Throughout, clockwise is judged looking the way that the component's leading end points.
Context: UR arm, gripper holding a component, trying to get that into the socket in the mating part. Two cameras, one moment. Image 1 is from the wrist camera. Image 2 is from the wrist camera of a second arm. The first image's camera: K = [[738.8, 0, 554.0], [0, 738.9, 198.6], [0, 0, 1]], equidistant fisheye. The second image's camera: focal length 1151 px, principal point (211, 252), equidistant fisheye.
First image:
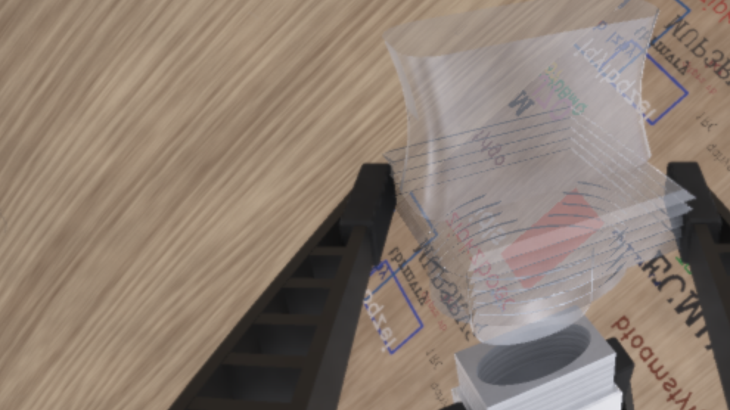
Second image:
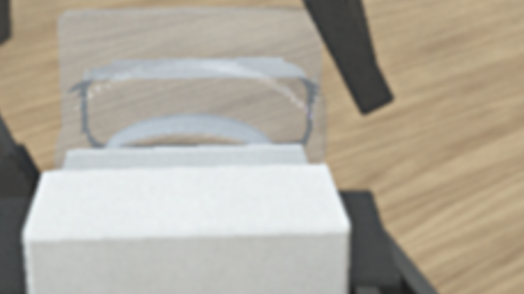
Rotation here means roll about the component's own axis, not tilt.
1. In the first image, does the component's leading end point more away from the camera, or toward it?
Away

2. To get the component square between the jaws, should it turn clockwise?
Yes
